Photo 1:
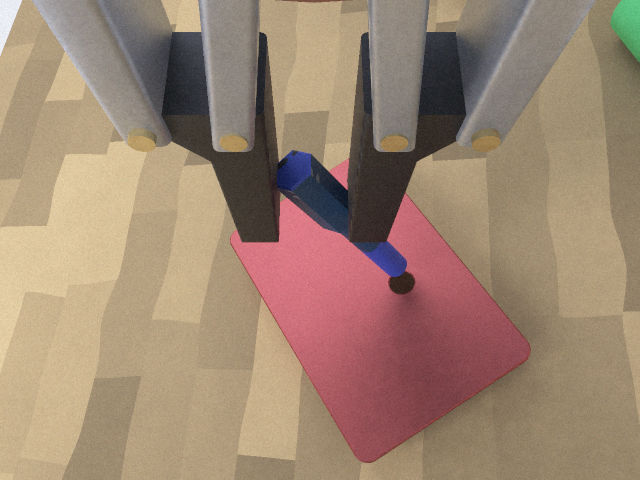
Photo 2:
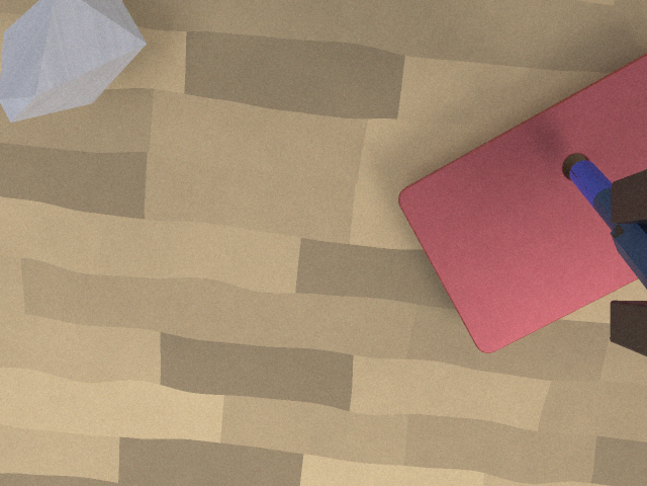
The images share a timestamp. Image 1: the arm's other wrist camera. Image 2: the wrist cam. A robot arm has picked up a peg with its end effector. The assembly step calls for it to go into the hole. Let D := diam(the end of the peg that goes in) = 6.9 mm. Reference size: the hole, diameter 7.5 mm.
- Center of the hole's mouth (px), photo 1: (401, 282)
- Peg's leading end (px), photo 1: (396, 266)
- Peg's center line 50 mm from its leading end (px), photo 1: (308, 185)
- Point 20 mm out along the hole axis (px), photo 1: (394, 254)
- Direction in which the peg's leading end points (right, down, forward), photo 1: [0.50, 0.39, 0.77]
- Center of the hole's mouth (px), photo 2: (576, 167)
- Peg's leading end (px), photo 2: (582, 171)
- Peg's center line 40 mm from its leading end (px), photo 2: (644, 244)
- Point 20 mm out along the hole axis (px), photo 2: (607, 174)
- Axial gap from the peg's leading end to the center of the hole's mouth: 8.4 mm
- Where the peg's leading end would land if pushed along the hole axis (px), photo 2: (570, 169)
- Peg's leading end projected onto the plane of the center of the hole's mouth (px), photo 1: (399, 277)
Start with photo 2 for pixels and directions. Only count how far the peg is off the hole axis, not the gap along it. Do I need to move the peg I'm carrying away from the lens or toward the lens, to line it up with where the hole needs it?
I need to move it away from the lens.
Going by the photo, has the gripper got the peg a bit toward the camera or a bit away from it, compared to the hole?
A bit toward the camera, 1.5 mm.
